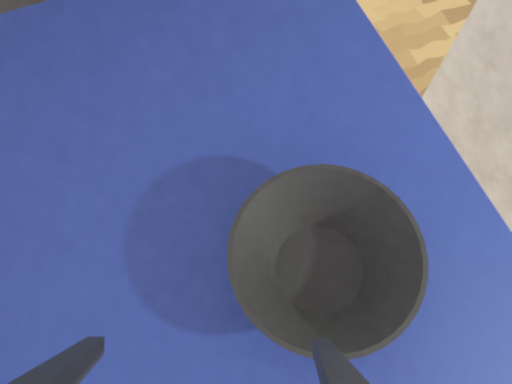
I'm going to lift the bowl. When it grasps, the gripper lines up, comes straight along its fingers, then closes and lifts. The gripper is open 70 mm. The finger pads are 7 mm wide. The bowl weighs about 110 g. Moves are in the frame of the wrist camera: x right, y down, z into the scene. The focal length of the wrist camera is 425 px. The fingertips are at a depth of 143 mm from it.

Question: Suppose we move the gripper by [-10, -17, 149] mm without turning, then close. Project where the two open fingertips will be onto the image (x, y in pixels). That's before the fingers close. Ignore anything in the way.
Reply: [167, 242] and [269, 242]

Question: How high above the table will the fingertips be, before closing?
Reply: 39 mm

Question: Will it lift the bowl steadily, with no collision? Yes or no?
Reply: No

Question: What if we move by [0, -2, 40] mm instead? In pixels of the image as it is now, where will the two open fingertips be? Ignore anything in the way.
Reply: [137, 306] and [300, 307]

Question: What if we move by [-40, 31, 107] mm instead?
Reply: [101, 332] and [220, 333]

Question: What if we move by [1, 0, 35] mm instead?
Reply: [136, 314] and [303, 316]
